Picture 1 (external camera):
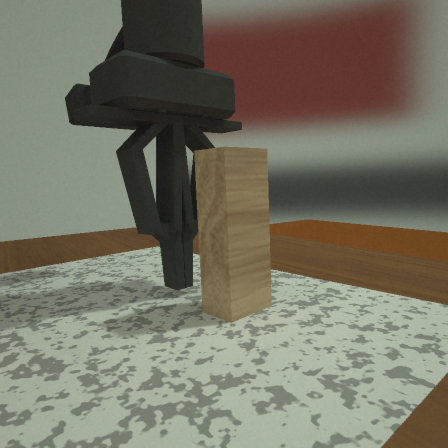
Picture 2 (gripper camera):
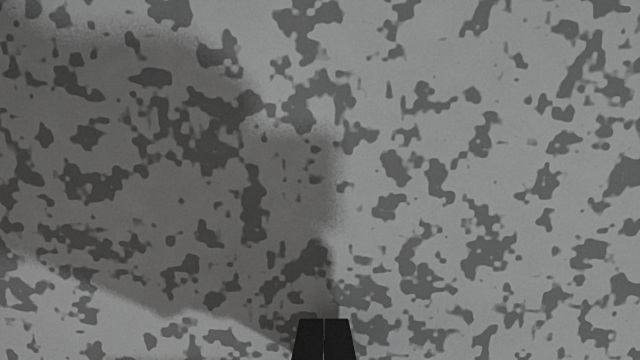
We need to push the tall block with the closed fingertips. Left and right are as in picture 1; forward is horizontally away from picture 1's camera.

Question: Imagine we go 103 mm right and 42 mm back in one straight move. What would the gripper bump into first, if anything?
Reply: The tall block
